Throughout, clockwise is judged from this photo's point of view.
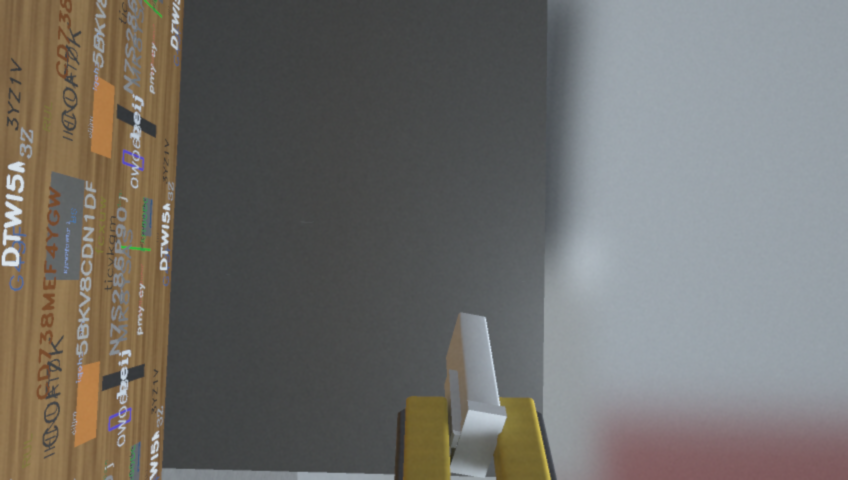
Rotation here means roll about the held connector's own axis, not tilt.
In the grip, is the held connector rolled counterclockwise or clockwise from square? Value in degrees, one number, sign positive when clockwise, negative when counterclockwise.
12
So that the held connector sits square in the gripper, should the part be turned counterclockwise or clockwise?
Counterclockwise
